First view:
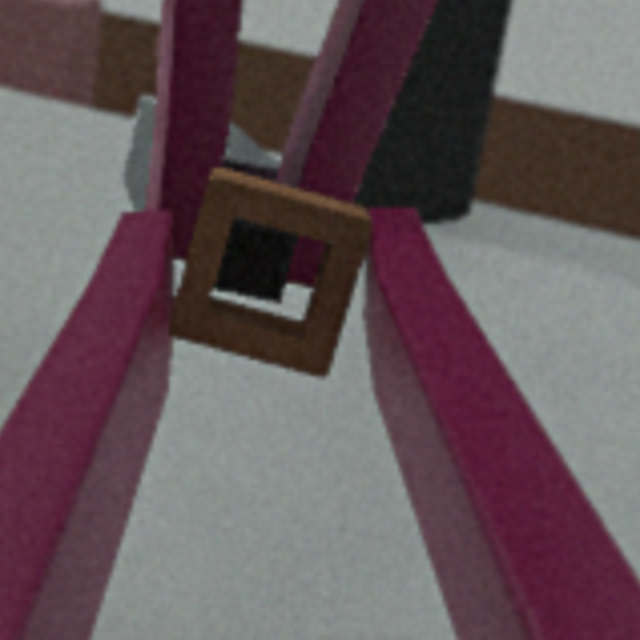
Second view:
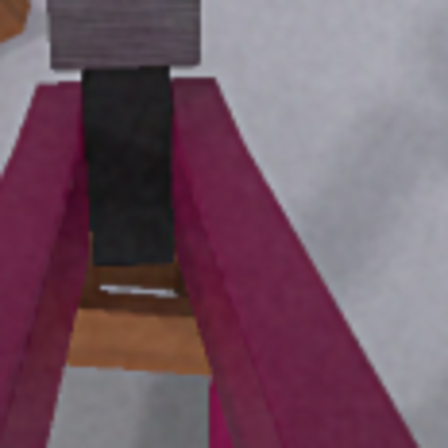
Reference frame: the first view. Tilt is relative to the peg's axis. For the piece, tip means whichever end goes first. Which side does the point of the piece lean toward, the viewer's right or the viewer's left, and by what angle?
The viewer's right, 10°
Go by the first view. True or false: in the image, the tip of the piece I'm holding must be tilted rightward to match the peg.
False
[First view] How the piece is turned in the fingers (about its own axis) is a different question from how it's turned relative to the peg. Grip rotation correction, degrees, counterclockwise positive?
+16°
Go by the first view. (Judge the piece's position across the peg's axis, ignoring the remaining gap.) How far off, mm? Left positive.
-1.6 mm
